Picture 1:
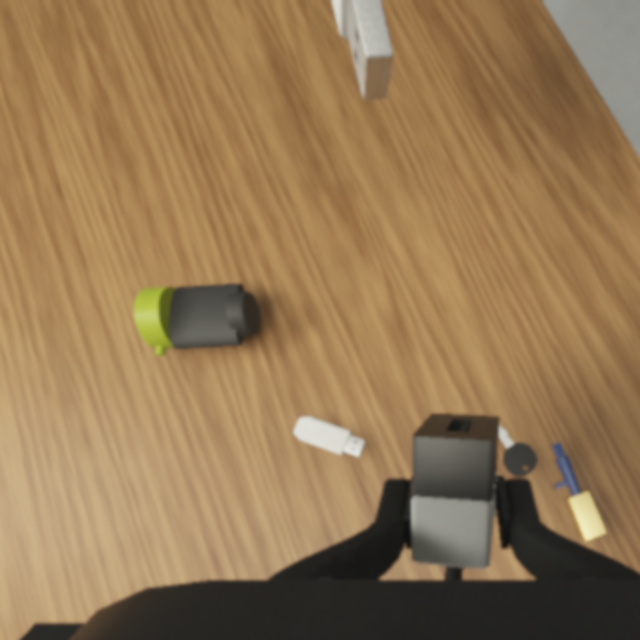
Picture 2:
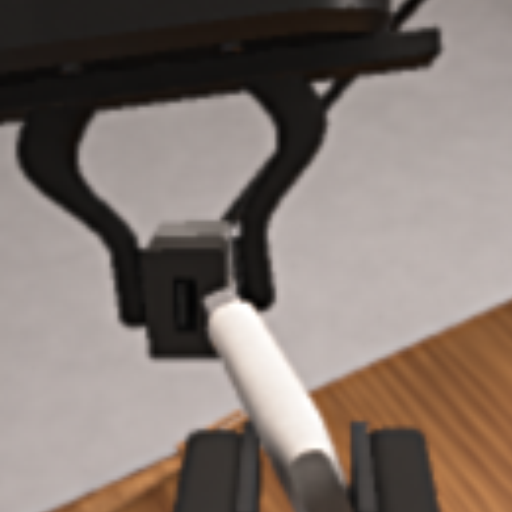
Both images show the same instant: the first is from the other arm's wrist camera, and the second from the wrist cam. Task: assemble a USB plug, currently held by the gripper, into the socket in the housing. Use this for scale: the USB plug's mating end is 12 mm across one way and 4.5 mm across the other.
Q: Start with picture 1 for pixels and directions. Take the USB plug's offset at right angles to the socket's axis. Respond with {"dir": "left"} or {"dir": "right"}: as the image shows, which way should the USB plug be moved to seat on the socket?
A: {"dir": "right"}
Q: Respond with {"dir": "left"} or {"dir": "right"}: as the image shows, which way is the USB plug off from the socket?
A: {"dir": "left"}
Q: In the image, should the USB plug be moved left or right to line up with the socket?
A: Right
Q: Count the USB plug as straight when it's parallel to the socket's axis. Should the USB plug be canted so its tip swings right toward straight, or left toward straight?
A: Left
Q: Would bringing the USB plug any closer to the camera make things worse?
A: Yes
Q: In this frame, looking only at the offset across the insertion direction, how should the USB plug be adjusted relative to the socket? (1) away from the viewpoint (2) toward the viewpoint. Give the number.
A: 1
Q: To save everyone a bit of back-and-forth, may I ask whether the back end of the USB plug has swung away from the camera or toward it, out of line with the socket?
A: Away
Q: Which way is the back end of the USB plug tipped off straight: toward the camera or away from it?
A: The back end is tipped away from the camera.
